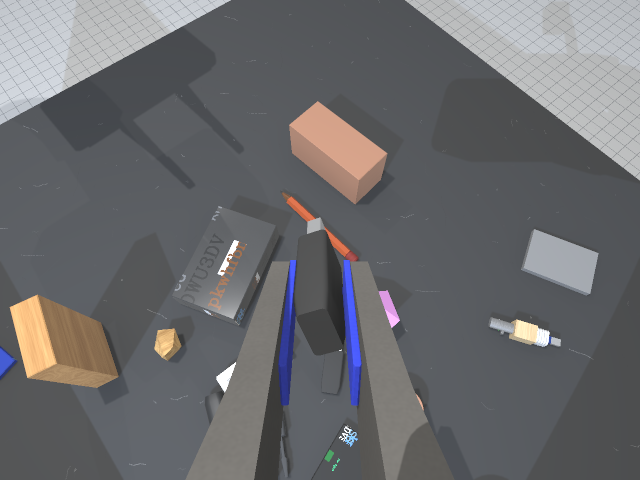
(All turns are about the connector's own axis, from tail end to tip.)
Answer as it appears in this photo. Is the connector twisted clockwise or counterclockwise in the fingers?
counterclockwise

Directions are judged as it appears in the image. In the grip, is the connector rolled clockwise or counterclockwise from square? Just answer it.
counterclockwise

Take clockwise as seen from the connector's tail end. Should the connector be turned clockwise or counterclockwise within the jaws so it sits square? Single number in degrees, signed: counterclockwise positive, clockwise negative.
-20

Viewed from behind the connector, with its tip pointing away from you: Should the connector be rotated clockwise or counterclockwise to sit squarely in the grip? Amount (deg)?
clockwise, 20°
